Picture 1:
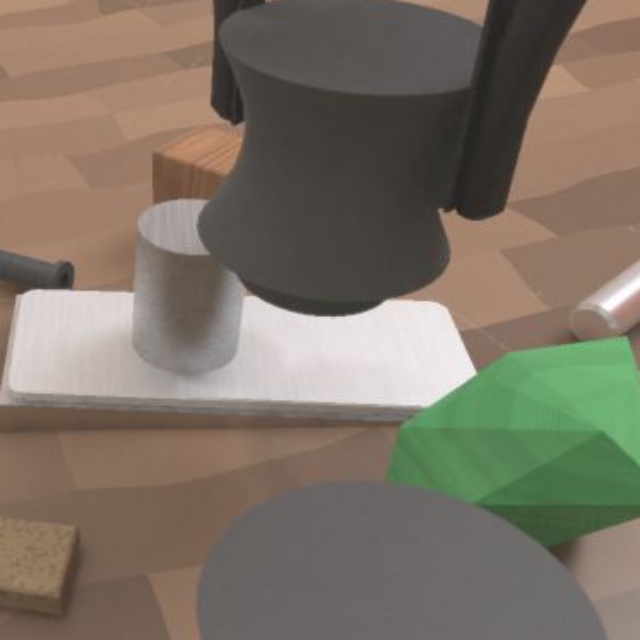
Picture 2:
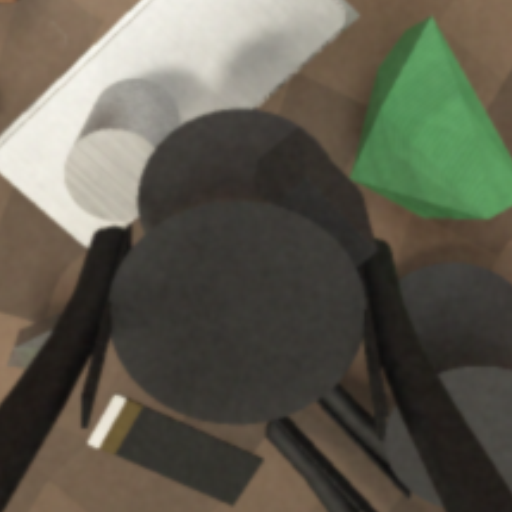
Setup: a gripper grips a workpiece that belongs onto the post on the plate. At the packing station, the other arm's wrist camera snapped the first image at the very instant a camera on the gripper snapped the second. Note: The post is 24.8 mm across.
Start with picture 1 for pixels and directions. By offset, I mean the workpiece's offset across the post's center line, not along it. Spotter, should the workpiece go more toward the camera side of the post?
No
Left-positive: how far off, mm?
-25 mm
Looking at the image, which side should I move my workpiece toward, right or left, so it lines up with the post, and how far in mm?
Left, 25 mm
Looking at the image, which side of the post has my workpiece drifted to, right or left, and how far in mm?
Right, 25 mm
